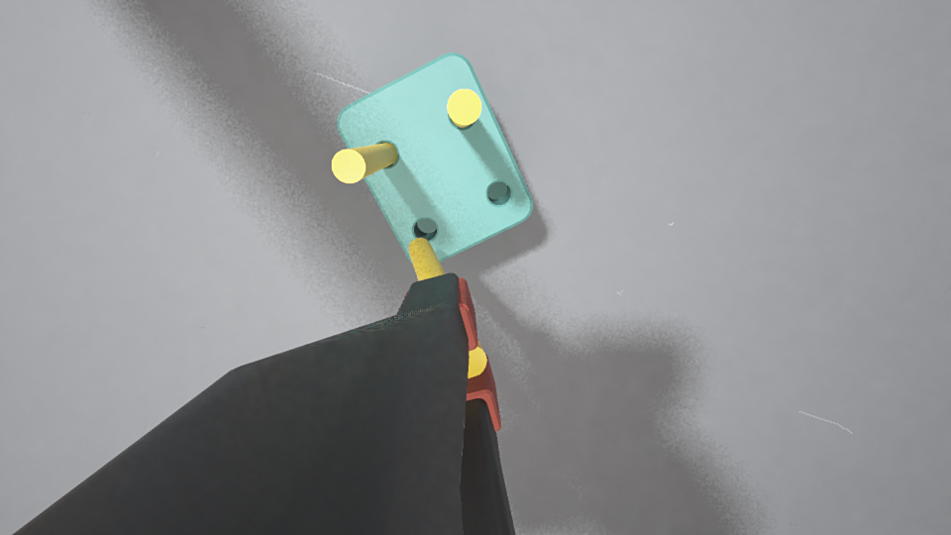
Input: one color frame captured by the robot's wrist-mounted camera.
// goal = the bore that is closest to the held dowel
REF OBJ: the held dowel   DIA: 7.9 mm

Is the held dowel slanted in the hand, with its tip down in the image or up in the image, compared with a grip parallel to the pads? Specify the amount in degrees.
Up, 7°

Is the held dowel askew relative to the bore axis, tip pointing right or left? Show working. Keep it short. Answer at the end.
Tip at (420, 248)
20 mm back along its center line: (428, 268)
If it were straight, that would be at (415, 264)
The difference has a component of 12.9 px right
At about 3.29 px/mm, that's 12.9 / 3.29 = 3.9 mm
Its rear end leans asin(3.9 / 20) = 11° that way, so its tip points left
=> Left

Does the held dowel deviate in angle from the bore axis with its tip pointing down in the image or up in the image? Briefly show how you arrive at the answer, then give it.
Tip at (420, 248)
20 mm back along its center line: (428, 268)
If it were straight, that would be at (415, 264)
The difference has a component of 4.7 px down in the image
At about 3.16 px/mm, that's 4.7 / 3.16 = 1.5 mm
Its rear end leans asin(1.5 / 20) = 4° that way, so its tip points up in the image
=> Up

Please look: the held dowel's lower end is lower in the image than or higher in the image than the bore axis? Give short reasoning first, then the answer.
Tip at (420, 248), bore at (425, 230)
Gap along the axis ≈ 16.5 mm
Pushed straight in, it lands at (423, 238)
Its miss has a component of 8.5 px down in the image
Scale that way ≈ 2.61 px/mm
Offset = 8.5 / 2.61 = 3.3 mm
=> Lower
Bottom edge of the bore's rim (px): (425, 241)
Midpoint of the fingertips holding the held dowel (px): (451, 341)
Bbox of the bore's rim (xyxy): [413, 218, 436, 241]
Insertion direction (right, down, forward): [-0.03, -0.27, 0.96]
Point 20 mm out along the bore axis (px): (421, 241)
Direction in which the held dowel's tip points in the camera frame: [-0.23, -0.33, 0.91]
